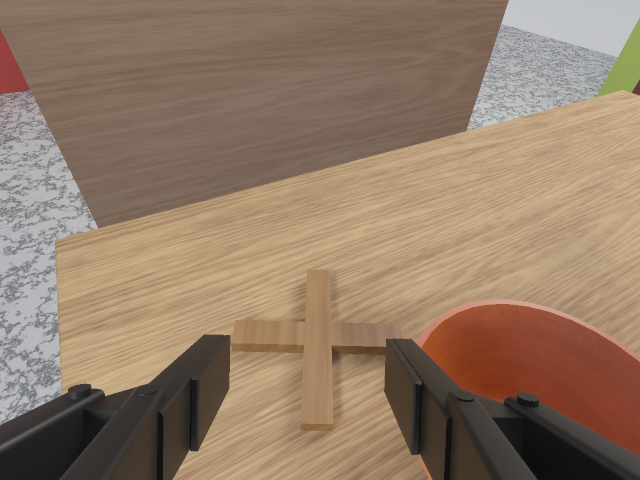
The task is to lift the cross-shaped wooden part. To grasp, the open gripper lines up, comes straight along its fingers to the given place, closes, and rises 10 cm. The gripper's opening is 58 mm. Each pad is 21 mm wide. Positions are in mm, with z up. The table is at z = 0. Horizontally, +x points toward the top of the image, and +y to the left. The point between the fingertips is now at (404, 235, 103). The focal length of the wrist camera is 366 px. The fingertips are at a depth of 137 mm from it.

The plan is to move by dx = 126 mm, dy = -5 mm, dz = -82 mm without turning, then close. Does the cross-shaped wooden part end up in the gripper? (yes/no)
no

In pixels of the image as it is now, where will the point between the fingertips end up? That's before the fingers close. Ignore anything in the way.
(317, 267)

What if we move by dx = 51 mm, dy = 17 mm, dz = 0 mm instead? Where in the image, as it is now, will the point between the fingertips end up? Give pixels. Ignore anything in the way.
(274, 263)

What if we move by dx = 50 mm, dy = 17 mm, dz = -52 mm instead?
(279, 328)

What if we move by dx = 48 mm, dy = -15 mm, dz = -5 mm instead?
(341, 278)

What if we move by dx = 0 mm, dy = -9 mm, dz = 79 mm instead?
(350, 187)

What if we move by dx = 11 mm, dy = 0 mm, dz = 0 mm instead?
(308, 337)

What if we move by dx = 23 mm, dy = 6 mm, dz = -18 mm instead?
(296, 336)

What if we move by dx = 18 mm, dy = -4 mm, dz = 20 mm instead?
(319, 292)

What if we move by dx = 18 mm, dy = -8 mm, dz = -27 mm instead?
(326, 357)
